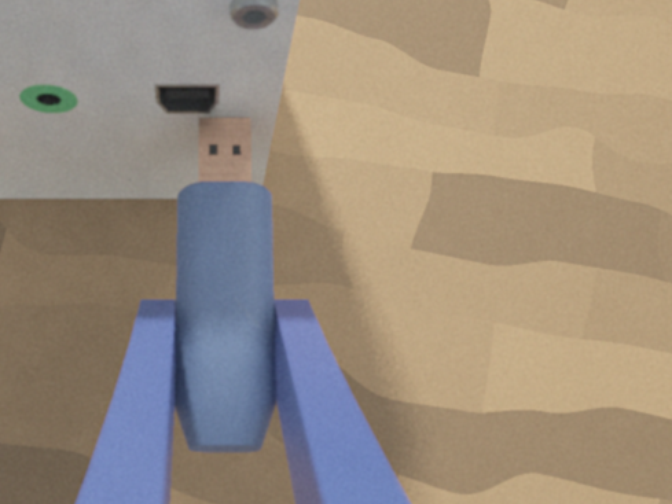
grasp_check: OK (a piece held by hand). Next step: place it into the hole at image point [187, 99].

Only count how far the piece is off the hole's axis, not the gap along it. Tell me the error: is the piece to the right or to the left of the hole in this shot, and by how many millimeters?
To the right, 6 millimeters
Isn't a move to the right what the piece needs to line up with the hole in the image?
No
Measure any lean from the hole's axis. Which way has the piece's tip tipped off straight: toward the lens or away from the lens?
Away from the lens, by 1.7°.
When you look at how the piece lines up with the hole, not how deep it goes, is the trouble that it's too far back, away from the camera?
Yes
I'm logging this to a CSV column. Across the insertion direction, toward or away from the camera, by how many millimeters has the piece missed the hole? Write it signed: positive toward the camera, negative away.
-7
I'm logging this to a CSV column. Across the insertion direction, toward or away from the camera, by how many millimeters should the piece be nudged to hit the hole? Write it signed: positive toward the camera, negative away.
7
